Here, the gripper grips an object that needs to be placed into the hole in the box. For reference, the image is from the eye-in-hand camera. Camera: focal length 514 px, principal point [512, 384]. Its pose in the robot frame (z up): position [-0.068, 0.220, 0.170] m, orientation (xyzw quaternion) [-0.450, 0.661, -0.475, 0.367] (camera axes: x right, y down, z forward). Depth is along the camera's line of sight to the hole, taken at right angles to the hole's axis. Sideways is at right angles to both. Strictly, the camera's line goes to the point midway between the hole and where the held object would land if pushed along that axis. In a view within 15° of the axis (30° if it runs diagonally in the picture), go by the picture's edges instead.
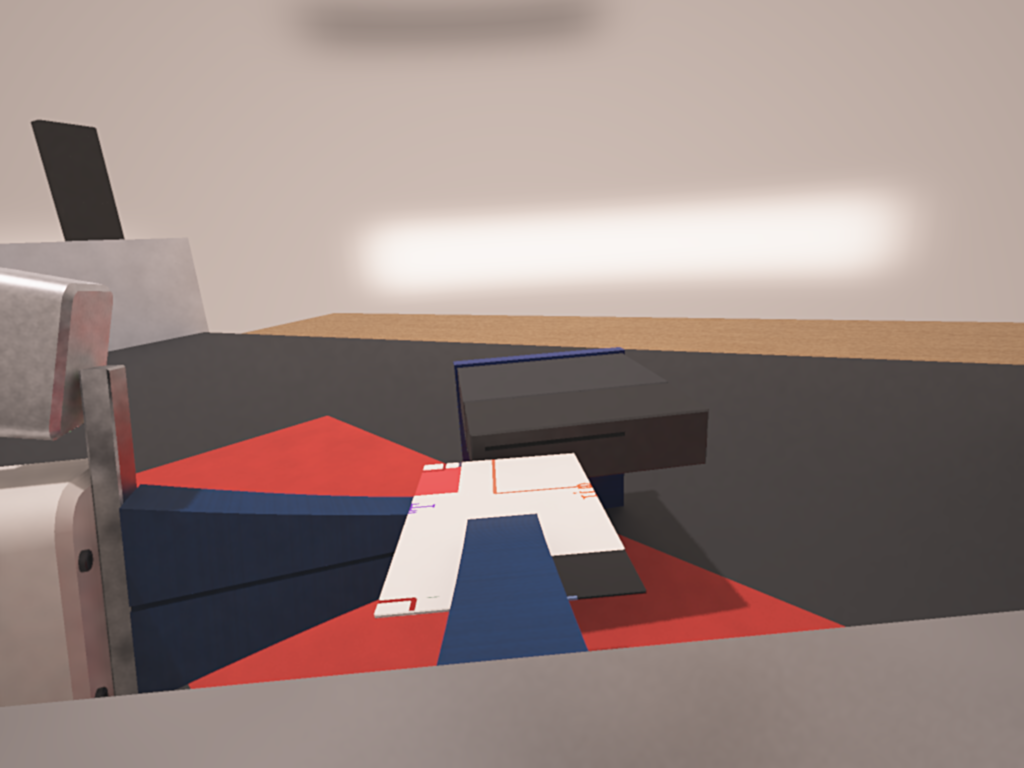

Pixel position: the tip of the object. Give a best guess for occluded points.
[499, 460]
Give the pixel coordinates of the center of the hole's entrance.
[556, 441]
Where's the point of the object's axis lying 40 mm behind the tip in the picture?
[503, 506]
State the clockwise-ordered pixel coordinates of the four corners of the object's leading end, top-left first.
[428, 465], [570, 453], [570, 456], [429, 467]
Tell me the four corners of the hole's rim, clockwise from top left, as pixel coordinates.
[486, 446], [623, 431], [623, 436], [486, 451]
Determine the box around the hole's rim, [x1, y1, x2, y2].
[486, 431, 623, 451]
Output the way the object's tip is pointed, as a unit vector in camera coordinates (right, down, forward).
[-0.05, -0.18, 0.98]
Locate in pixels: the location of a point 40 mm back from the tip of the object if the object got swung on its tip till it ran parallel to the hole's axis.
[516, 517]
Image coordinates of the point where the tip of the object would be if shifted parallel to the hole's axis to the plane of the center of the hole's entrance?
[497, 450]
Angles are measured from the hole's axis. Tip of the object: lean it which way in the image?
Left
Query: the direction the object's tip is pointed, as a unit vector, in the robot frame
[0.96, -0.27, -0.09]
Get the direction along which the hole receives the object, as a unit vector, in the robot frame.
[0.98, -0.19, 0.00]
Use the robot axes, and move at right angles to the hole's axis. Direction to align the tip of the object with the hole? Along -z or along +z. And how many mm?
+z, 1.2 mm
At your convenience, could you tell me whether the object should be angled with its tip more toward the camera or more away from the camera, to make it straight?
Toward
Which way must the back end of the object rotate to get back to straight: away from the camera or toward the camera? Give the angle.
Away from the camera, 7°
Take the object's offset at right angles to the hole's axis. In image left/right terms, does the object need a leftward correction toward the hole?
No
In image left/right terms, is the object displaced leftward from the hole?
Yes
